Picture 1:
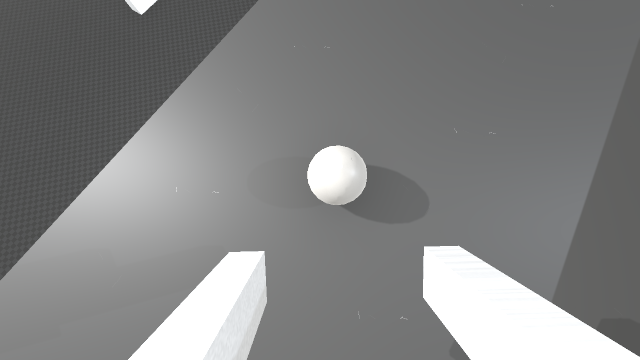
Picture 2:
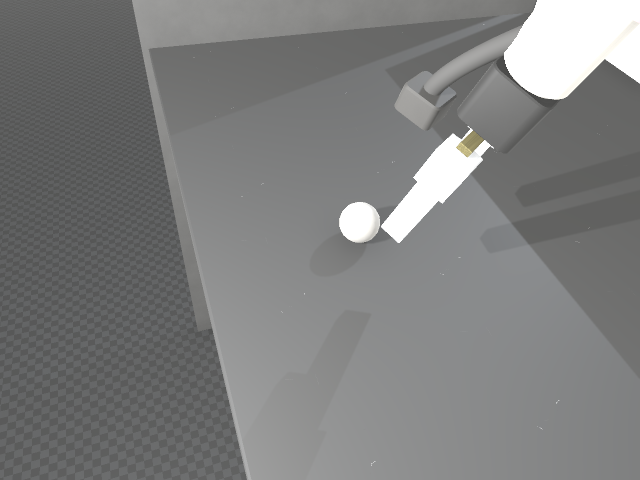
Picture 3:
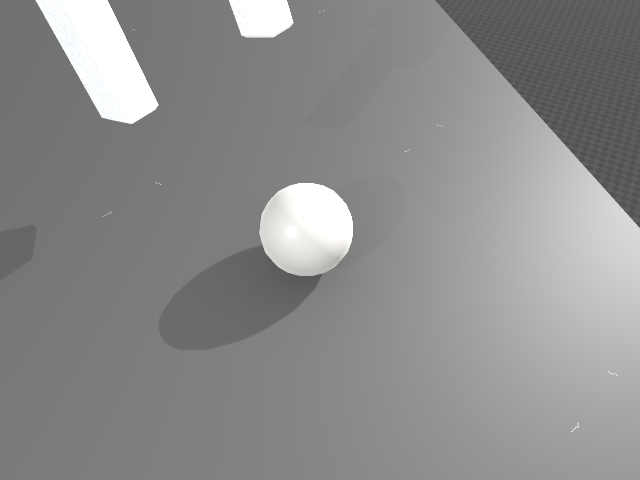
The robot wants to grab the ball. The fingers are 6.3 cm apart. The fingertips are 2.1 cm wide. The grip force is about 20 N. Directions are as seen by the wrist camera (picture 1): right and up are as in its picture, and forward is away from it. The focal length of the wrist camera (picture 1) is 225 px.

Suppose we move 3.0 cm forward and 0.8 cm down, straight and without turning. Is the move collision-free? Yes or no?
Yes
